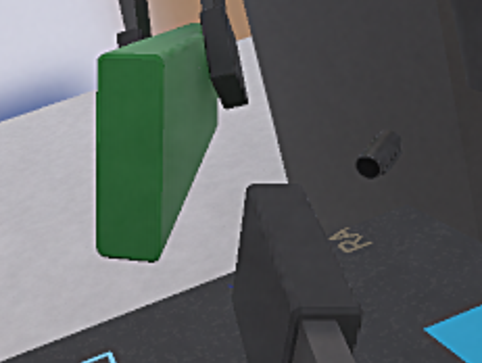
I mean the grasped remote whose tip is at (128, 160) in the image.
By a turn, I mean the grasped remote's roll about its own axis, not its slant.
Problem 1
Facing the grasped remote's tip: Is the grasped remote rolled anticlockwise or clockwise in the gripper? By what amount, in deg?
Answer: clockwise, 15.1°
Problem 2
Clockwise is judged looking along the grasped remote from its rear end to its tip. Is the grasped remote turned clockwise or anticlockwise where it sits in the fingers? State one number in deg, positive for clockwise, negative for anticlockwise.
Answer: -15.1
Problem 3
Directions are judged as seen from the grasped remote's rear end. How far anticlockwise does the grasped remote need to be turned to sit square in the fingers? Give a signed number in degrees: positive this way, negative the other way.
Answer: -15.1
